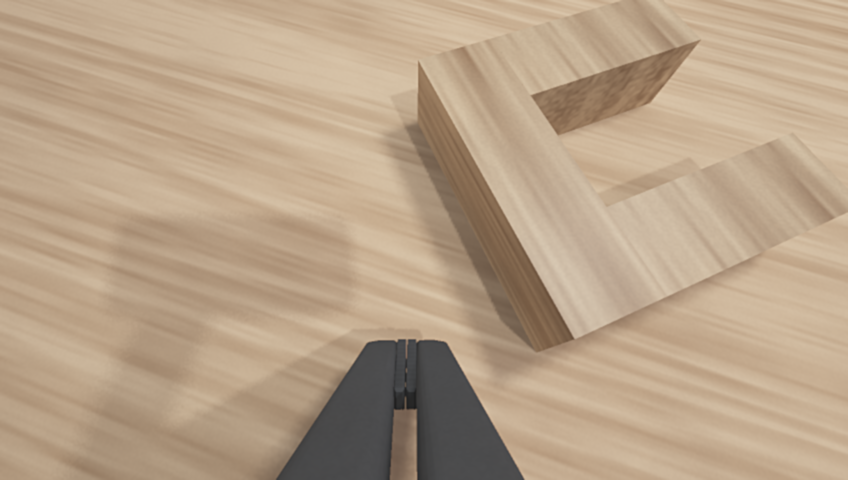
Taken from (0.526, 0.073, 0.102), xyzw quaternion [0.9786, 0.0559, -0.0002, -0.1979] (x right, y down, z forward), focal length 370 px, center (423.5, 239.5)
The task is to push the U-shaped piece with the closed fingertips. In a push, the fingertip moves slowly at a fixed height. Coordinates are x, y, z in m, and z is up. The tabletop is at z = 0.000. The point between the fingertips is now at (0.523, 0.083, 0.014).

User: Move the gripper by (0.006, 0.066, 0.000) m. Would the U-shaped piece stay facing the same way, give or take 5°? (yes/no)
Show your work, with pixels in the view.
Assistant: The push goes from (407, 347) to (454, 121).
In the view, it goes mostly up.
The center of mass is at (584, 162).
The push's line passes left of the center of mass.
Pushing up, left of the center of mass, turns it clockwise.
Answer: no
